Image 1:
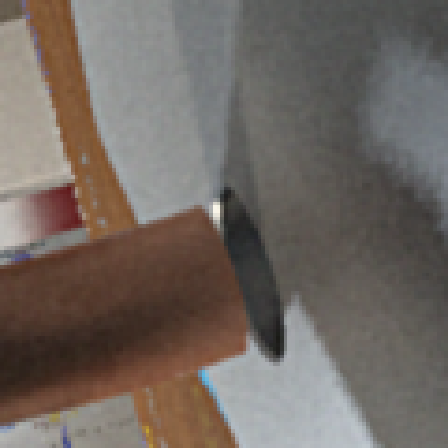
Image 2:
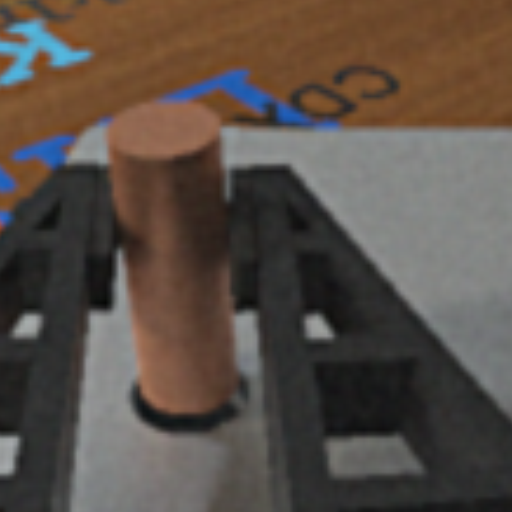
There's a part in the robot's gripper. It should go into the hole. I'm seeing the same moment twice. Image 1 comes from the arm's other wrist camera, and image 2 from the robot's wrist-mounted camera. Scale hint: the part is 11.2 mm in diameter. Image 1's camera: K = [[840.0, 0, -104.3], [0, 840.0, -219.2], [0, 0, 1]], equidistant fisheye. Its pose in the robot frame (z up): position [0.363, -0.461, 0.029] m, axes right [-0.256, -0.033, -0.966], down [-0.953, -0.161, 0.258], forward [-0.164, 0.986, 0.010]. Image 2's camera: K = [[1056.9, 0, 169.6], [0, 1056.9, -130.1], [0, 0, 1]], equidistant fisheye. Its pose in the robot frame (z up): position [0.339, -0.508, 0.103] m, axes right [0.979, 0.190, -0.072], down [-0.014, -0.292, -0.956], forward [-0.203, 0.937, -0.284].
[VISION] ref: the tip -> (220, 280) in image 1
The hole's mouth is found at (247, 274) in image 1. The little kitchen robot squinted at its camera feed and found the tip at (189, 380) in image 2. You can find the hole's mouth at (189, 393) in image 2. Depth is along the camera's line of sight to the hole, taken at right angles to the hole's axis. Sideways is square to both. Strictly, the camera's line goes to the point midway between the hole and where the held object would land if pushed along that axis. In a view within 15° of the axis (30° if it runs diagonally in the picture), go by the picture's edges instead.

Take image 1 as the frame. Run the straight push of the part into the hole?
Yes. It's lined up and straight, so push it straight in.
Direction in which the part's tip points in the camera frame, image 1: [0.96, -0.27, -0.02]
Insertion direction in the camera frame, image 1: [0.97, -0.26, -0.01]
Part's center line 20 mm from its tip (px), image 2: (174, 240)
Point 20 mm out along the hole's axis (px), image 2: (177, 257)
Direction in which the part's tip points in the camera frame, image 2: [0.08, 0.96, 0.27]
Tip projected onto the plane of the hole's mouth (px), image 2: (190, 391)
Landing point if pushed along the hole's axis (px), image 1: (245, 270)
